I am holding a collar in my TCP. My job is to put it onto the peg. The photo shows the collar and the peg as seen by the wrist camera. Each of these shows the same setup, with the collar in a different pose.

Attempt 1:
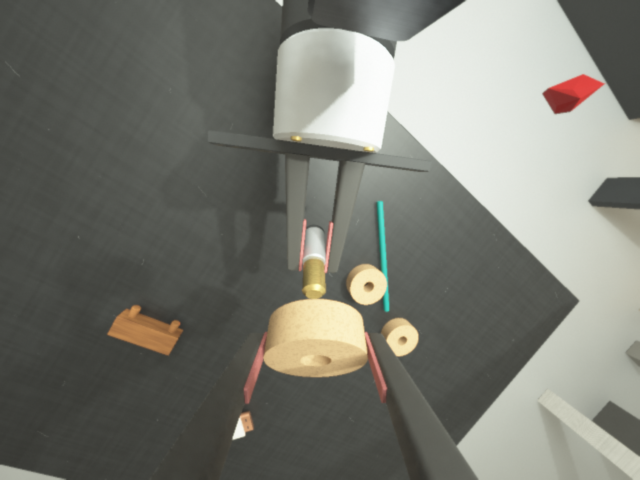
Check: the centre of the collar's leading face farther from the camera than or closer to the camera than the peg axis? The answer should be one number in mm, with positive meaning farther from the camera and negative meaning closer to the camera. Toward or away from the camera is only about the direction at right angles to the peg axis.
-1.4
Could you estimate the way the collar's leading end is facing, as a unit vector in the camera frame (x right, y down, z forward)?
[0.00, -0.69, 0.72]

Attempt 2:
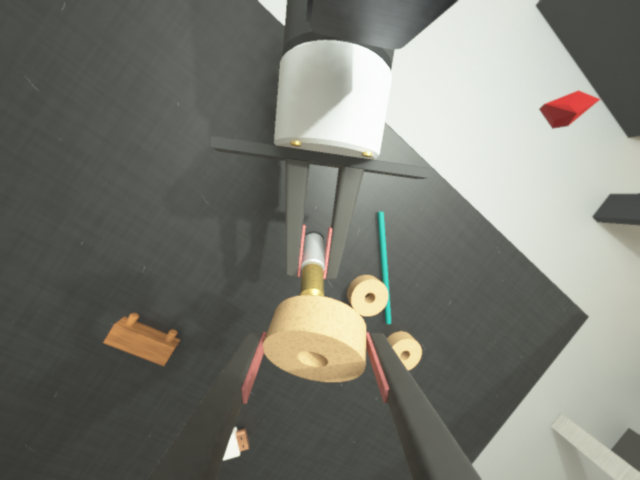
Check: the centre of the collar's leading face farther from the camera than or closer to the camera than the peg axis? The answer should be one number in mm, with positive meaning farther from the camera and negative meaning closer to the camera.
-0.3
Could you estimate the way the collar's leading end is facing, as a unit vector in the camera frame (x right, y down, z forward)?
[0.17, -0.62, 0.77]

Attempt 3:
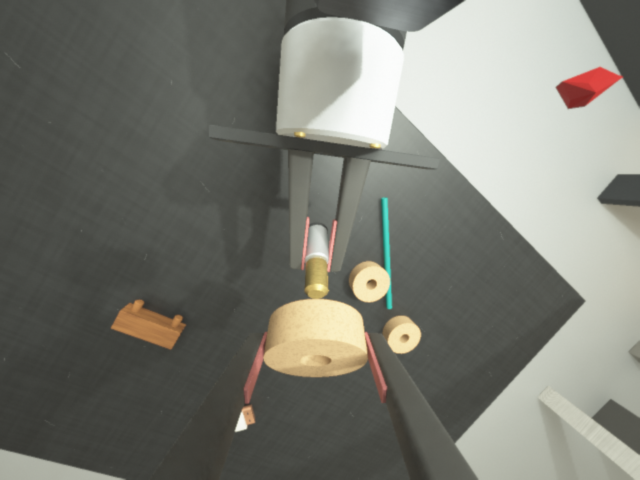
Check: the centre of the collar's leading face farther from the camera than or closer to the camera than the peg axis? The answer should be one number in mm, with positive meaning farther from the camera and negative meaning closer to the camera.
0.0
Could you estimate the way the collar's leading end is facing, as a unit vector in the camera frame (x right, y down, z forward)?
[0.00, -0.69, 0.72]

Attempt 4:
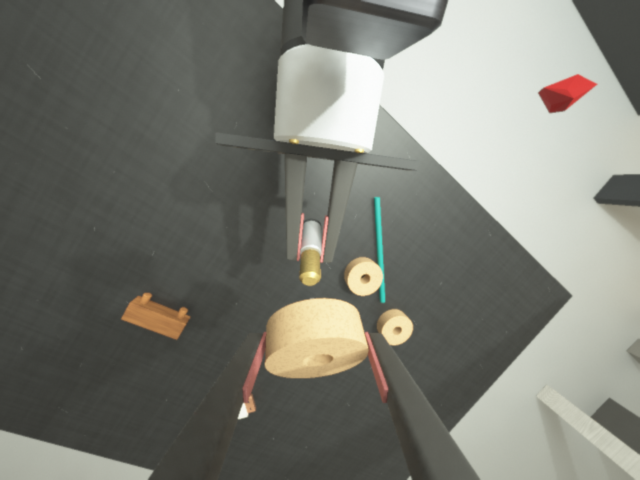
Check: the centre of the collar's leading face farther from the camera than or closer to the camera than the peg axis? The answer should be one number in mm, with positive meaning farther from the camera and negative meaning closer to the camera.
-8.3
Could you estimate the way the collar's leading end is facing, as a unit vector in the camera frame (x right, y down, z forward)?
[-0.12, -0.69, 0.72]

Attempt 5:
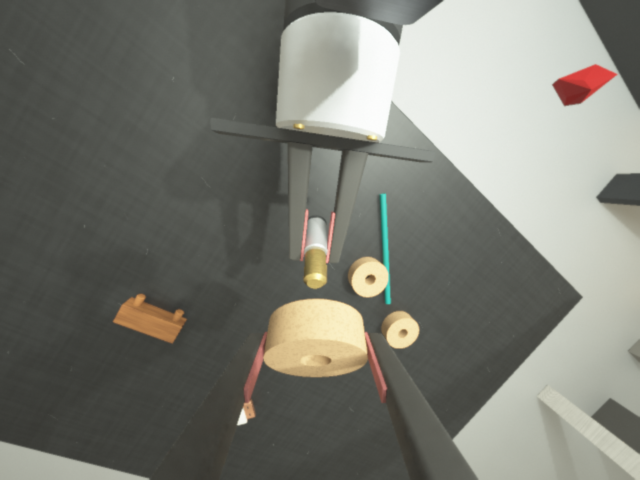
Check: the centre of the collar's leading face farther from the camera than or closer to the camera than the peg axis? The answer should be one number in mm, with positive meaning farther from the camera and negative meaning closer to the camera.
+1.4
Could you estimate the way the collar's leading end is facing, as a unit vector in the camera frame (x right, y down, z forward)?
[0.00, -0.69, 0.72]

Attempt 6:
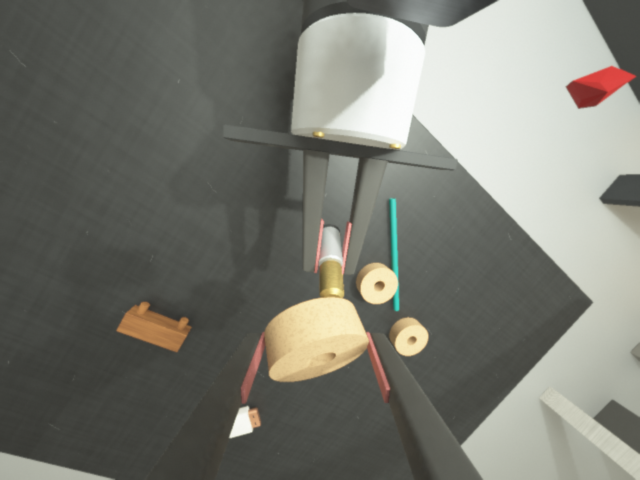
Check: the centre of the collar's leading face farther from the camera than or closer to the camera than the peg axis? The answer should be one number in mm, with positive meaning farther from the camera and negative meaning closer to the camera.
+0.9
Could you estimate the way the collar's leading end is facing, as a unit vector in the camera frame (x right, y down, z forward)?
[-0.28, -0.68, 0.68]

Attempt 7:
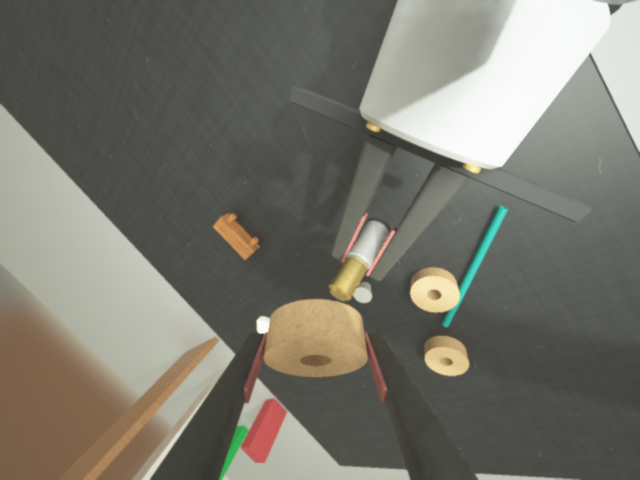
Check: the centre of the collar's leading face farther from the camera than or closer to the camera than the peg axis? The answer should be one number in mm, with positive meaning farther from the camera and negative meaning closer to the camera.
+0.4
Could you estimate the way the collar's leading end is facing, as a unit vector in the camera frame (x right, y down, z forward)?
[0.00, -0.69, 0.72]

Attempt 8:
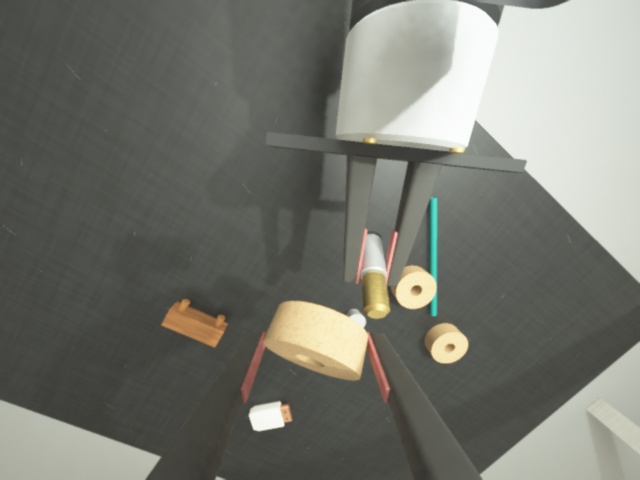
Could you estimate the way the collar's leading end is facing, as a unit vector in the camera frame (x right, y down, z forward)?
[0.31, -0.75, 0.59]
